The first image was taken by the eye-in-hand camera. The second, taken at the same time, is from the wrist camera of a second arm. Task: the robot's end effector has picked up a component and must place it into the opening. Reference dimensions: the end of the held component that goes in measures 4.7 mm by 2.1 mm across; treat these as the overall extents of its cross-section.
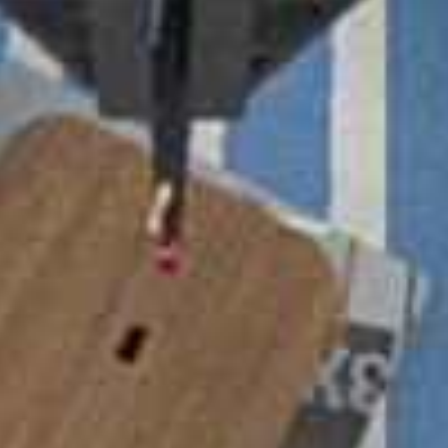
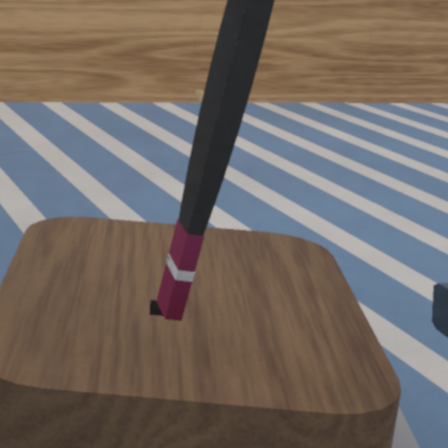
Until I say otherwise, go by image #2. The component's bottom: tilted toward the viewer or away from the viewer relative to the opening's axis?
Away
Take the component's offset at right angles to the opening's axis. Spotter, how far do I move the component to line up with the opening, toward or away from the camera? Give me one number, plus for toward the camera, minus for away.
-11.1 mm
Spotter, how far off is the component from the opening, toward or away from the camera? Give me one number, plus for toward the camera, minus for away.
+11.1 mm
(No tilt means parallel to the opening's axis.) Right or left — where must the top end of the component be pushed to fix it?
It must be pushed to the left.
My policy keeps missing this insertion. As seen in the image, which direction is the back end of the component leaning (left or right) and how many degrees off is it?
Right, 8 degrees
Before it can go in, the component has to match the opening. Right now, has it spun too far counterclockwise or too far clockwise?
counterclockwise
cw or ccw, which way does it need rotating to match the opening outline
cw
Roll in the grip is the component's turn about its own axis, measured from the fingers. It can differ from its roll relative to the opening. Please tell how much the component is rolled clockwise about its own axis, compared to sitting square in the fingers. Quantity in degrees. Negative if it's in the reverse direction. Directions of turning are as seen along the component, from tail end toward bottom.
13
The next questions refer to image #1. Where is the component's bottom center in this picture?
(170, 257)
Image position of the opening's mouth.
(132, 343)
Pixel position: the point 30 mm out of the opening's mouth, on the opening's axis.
(154, 274)
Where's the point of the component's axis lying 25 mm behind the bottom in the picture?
(172, 162)
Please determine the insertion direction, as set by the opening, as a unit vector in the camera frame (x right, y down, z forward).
[-0.14, 0.42, 0.90]
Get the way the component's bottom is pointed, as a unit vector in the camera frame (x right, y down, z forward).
[-0.03, 0.53, 0.85]
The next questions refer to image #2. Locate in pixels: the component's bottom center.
(168, 311)
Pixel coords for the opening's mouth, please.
(159, 308)
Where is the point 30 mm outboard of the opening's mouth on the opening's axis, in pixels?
(179, 91)
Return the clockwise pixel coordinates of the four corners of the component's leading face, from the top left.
(156, 301), (172, 302), (181, 321), (164, 319)
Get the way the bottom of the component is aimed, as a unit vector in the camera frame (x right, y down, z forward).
[-0.21, 0.92, 0.32]
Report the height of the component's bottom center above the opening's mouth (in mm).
4.5
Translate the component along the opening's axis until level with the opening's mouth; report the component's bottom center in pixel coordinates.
(165, 344)
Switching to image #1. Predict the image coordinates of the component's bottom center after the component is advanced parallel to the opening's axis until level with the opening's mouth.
(167, 268)
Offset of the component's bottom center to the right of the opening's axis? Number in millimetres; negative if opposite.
1.2
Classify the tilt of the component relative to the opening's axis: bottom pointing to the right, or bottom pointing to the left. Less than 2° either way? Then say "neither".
Right
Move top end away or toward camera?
toward
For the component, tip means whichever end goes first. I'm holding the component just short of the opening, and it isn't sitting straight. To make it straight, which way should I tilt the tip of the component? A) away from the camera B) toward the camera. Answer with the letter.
A
